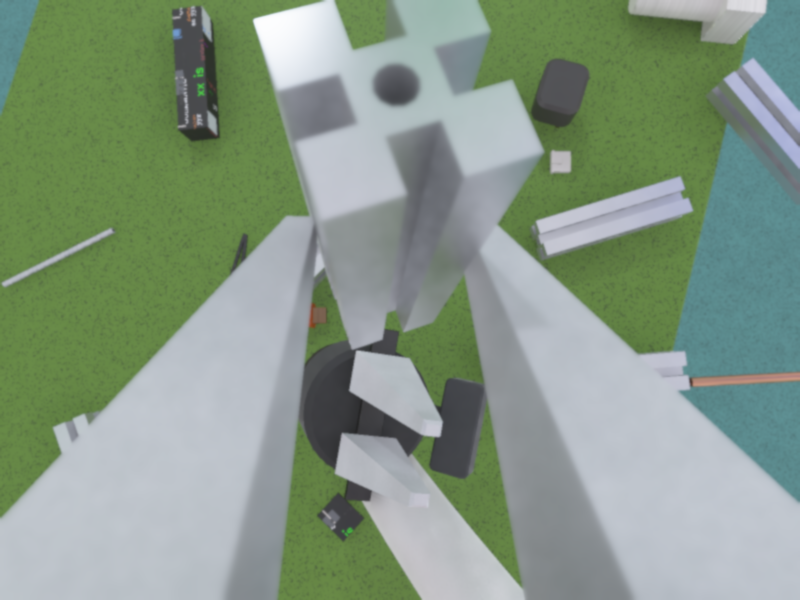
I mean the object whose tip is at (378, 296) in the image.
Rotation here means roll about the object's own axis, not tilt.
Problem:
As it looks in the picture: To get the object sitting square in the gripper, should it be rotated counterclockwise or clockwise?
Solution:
clockwise
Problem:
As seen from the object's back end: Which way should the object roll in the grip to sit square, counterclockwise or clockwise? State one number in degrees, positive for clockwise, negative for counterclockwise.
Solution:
19
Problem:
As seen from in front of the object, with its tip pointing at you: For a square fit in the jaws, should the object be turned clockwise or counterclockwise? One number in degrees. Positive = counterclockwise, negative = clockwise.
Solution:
19
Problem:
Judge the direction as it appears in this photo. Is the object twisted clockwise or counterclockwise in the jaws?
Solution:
counterclockwise
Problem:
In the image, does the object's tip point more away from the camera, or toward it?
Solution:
away
